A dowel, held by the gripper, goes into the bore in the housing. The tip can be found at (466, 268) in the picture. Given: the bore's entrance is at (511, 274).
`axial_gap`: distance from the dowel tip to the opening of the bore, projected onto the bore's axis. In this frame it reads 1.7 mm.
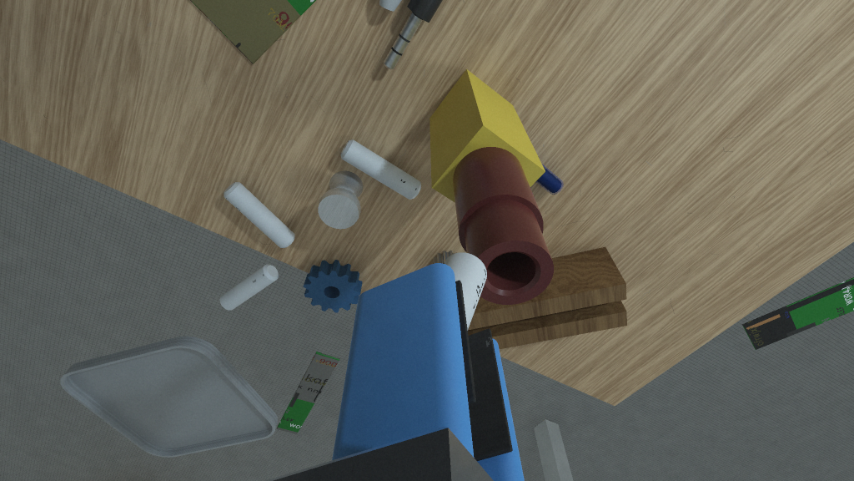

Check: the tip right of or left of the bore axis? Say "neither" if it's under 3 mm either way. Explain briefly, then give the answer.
Tip at (466, 268), bore at (511, 274)
Gap along the axis ≈ 1.7 mm
Pushed straight in, it lands at (465, 265)
Its miss has a component of 43.2 px left
Scale that way ≈ 3.3 px/mm
Offset = 43.2 / 3.3 = 13.1 mm
=> left

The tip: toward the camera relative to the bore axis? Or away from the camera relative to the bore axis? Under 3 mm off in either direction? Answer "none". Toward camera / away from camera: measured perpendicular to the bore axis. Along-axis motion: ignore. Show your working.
Tip at (466, 268), bore at (511, 274)
Gap along the axis ≈ 1.7 mm
Pushed straight in, it lands at (465, 265)
Its miss has a component of 17.2 px toward the camera
Scale that way ≈ 2.51 px/mm
Offset = 17.2 / 2.51 = 6.9 mm
=> toward

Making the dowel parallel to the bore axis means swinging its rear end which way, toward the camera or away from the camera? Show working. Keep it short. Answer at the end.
Tip at (466, 268)
10 mm back along its center line: (458, 287)
If it were straight, that would be at (469, 291)
The difference has a component of 4.7 px toward the camera
At about 2.67 px/mm, that's 4.7 / 2.67 = 1.8 mm
Its rear end leans asin(1.8 / 10) = 10° that way, so its tip points away from the camera
=> away

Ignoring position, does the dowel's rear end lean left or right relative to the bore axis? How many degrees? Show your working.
Tip at (466, 268)
10 mm back along its center line: (458, 287)
If it were straight, that would be at (469, 291)
The difference has a component of 10.0 px left
At about 3.55 px/mm, that's 10.0 / 3.55 = 2.8 mm
Its rear end leans asin(2.8 / 10) = 16° that way, so its tip points right
=> left, 16 degrees
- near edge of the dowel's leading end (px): (464, 254)
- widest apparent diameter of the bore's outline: 50 px
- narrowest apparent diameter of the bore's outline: 37 px
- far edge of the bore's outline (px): (514, 292)
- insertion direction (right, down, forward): [-0.01, -0.58, 0.81]
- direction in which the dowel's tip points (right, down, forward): [0.31, -0.46, 0.83]
